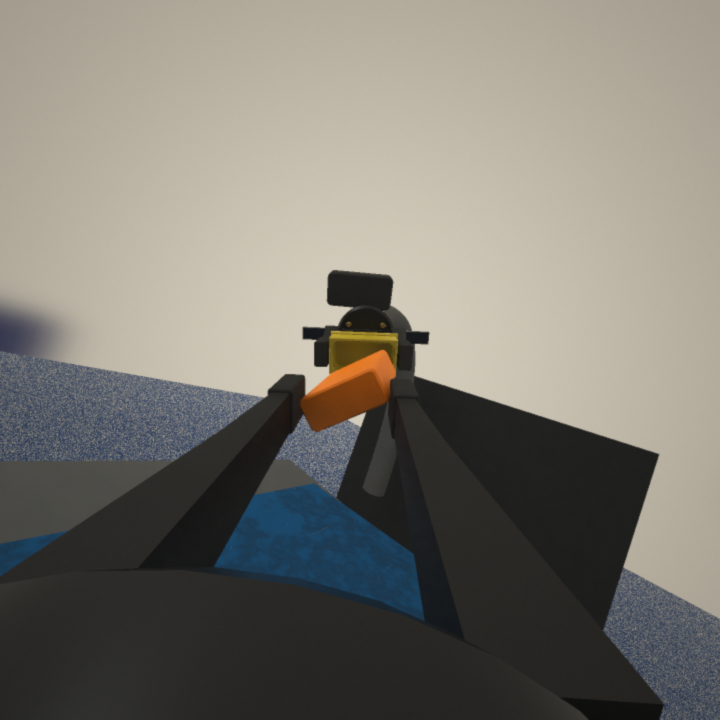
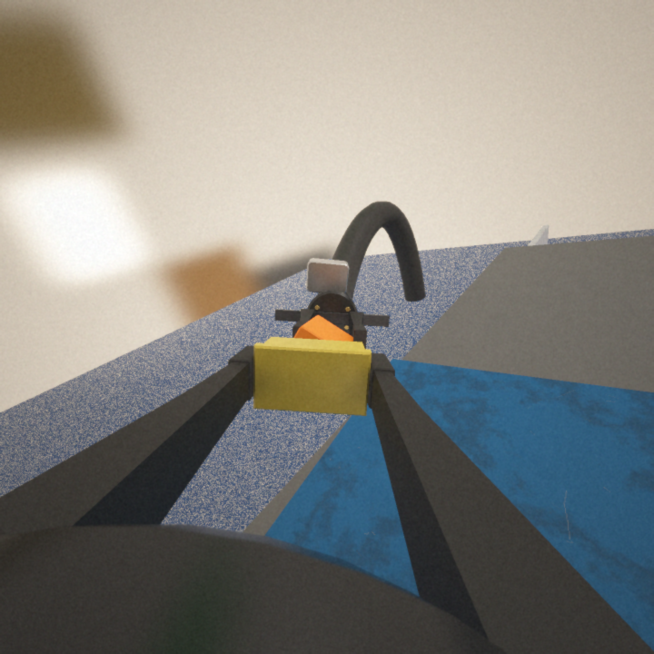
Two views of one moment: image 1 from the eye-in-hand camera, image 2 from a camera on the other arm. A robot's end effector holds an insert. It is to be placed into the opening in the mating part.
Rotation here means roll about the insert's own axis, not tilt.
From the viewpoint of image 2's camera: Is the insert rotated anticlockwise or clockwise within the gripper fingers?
clockwise
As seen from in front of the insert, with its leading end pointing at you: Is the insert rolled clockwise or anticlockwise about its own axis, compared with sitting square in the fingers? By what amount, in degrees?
clockwise, 28 degrees
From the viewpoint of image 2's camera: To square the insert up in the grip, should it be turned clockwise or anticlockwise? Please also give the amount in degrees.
anticlockwise, 28 degrees
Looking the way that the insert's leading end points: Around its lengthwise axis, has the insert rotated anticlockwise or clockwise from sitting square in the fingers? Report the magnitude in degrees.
anticlockwise, 28 degrees
